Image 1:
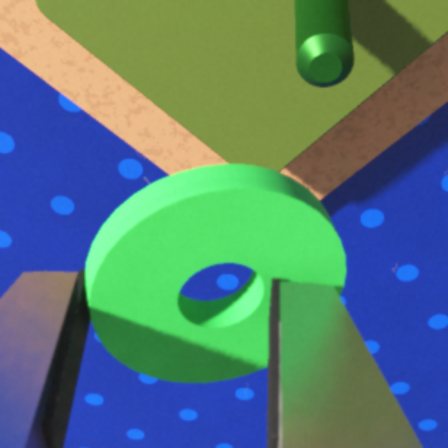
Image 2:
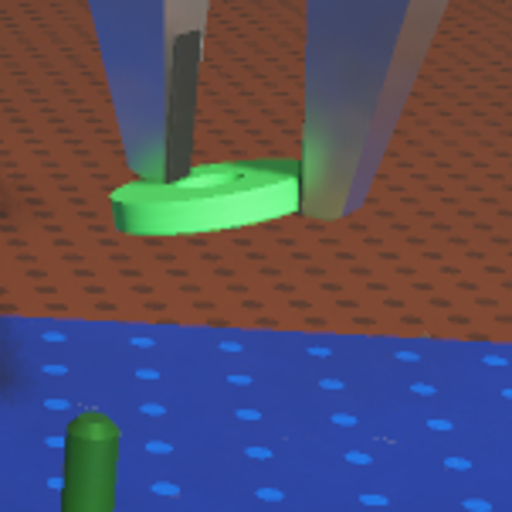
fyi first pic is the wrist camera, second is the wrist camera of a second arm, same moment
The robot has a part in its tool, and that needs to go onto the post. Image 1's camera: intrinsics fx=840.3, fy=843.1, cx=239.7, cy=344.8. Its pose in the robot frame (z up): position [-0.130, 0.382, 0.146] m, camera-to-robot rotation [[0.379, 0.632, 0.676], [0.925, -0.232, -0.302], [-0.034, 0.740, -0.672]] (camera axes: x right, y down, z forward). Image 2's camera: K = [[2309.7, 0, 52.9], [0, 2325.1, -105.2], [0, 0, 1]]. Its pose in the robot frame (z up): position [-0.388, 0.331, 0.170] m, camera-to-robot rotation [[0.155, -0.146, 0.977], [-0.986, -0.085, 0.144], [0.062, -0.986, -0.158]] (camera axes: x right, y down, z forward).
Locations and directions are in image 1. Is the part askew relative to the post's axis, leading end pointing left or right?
Left

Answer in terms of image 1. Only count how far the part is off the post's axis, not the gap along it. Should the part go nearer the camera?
Yes
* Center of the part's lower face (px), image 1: [212, 269]
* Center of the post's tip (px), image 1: [325, 67]
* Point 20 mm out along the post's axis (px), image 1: [331, 157]
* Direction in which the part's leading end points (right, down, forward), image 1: [-0.22, -0.72, 0.66]
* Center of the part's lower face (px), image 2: [215, 212]
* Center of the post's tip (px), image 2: [93, 417]
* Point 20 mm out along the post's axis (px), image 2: [102, 283]
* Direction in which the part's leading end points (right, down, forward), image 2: [0.16, 0.99, 0.03]
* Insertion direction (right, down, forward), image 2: [-0.06, 0.99, 0.16]
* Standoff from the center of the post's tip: 32 mm
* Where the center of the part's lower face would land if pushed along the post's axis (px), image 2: [198, 425]
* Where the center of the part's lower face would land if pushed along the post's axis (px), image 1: [225, 114]

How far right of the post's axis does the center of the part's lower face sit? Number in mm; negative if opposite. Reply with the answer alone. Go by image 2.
15

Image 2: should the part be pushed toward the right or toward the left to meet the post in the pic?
toward the left
